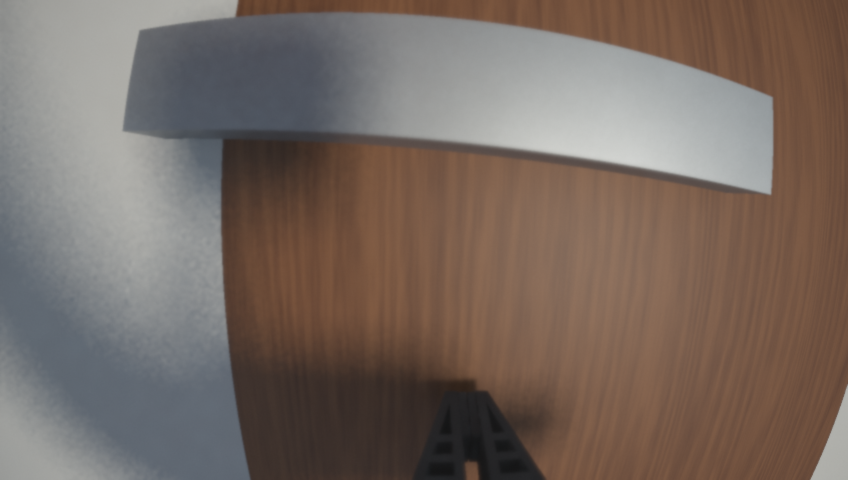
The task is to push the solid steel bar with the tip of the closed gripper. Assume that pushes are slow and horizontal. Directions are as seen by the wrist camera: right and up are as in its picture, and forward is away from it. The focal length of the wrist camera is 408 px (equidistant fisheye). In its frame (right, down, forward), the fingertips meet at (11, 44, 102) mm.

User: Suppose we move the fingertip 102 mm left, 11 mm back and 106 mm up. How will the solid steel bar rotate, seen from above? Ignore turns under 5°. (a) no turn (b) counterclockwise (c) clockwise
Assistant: c

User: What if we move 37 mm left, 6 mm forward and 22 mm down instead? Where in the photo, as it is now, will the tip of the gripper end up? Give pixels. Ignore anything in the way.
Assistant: (335, 459)

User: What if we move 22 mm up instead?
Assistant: (467, 324)

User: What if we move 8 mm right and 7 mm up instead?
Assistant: (497, 378)
